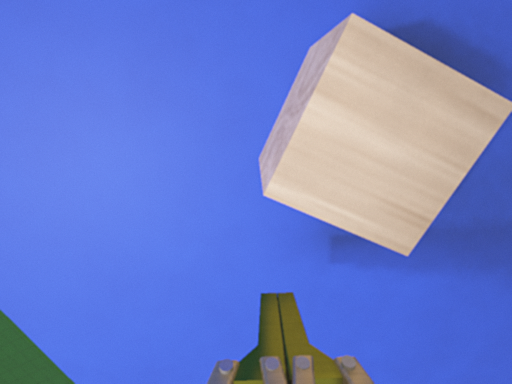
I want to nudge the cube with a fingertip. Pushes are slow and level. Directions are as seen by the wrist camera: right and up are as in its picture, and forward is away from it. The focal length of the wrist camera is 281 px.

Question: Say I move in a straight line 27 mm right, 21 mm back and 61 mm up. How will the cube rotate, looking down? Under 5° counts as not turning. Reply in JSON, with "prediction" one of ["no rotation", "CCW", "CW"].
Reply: {"prediction": "no rotation"}

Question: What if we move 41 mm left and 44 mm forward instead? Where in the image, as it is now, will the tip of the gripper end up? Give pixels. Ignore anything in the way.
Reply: (207, 280)

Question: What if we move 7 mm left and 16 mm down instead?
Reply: (262, 342)

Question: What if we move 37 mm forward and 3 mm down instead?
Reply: (272, 288)

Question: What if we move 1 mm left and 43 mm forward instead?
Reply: (270, 281)
